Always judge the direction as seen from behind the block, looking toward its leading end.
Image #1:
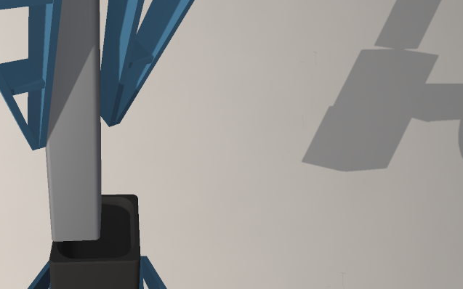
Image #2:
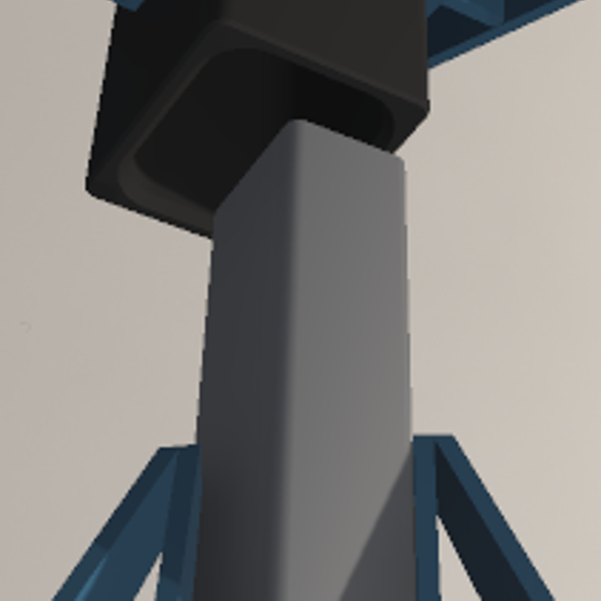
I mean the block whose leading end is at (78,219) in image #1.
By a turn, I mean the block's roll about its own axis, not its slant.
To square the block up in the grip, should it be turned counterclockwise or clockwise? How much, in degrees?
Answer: 31.0° counterclockwise
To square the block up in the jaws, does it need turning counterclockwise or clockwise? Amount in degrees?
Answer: 31.0° counterclockwise
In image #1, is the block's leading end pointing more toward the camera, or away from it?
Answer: Away
